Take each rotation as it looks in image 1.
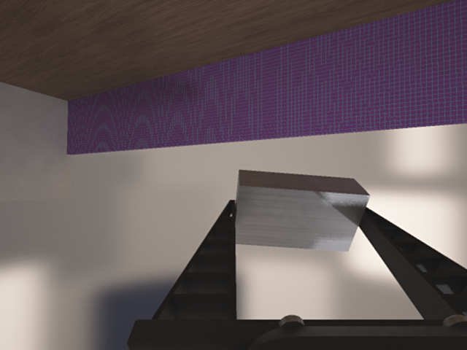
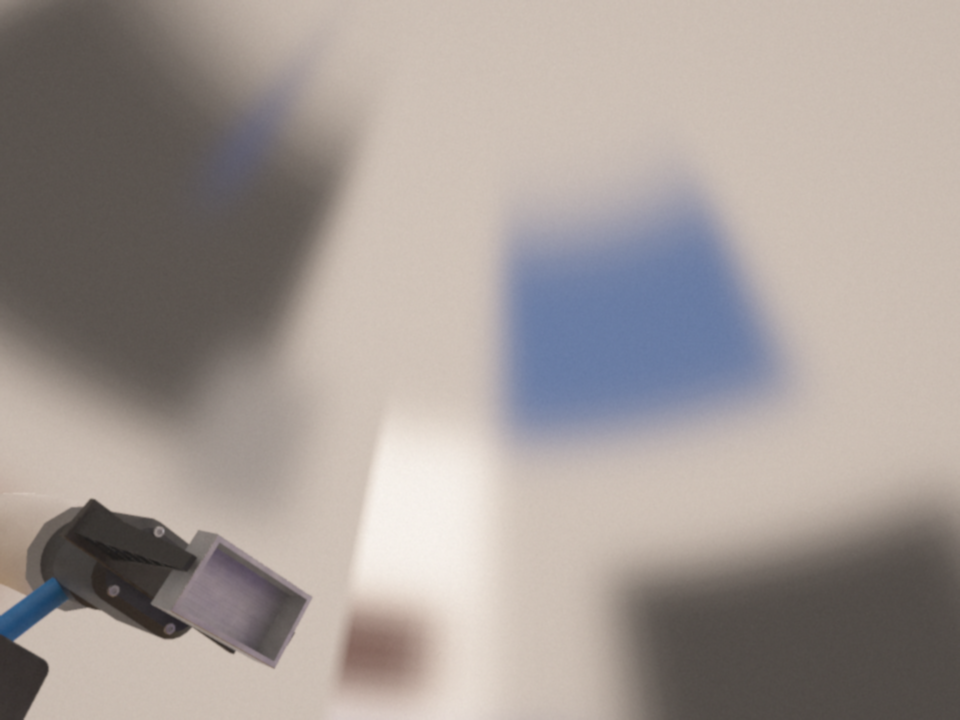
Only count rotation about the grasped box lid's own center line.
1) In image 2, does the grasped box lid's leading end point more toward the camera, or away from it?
toward
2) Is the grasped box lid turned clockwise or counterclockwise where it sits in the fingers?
clockwise
